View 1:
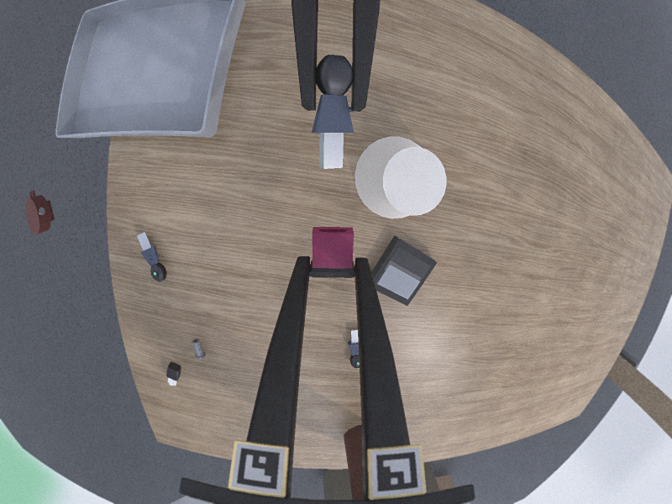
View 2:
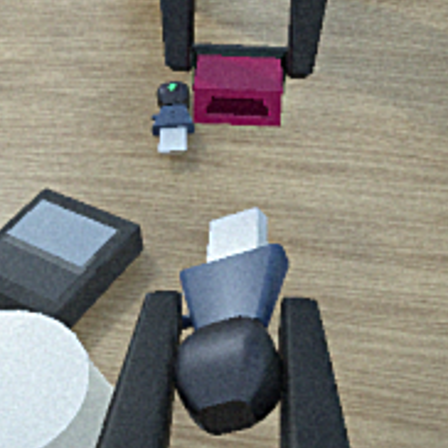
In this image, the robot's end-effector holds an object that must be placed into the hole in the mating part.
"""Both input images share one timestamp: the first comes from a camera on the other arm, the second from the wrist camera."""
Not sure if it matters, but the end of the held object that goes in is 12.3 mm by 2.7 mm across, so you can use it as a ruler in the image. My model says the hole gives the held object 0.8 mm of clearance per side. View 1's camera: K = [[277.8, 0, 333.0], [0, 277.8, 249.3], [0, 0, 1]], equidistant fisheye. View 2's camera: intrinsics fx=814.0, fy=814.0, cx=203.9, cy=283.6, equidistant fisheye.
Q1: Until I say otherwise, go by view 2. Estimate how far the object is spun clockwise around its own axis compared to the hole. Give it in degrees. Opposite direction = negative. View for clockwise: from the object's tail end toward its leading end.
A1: -23
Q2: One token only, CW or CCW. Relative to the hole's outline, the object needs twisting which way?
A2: CW
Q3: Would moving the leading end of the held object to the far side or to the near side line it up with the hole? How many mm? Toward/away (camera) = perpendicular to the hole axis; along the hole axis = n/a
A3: 11 mm to the near side
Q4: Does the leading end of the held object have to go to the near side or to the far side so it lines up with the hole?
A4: Near side
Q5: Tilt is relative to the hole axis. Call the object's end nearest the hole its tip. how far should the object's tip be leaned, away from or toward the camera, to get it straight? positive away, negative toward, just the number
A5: -2°
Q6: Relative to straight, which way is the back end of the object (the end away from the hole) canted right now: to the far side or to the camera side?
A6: Camera side
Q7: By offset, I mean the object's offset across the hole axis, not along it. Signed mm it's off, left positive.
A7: -1 mm
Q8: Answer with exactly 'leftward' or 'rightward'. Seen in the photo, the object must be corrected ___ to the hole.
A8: leftward
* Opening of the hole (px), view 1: (333, 230)
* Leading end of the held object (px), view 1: (332, 167)
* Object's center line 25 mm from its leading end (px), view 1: (333, 117)
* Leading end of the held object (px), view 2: (236, 219)
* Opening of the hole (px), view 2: (237, 107)
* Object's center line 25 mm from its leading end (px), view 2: (232, 294)
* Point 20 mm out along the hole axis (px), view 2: (235, 151)
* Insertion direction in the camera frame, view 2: [0.06, -0.63, 0.77]
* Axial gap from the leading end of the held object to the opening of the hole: 29 mm
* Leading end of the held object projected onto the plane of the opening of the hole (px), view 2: (239, 148)
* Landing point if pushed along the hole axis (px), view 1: (331, 222)
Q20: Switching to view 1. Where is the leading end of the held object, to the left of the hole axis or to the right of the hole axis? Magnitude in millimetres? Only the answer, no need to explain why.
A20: 1 mm left
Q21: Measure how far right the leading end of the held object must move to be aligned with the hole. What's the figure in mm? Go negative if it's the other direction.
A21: +1
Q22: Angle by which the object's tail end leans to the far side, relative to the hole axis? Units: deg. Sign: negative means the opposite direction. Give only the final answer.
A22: -2
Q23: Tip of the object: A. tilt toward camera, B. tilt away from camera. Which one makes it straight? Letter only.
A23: A
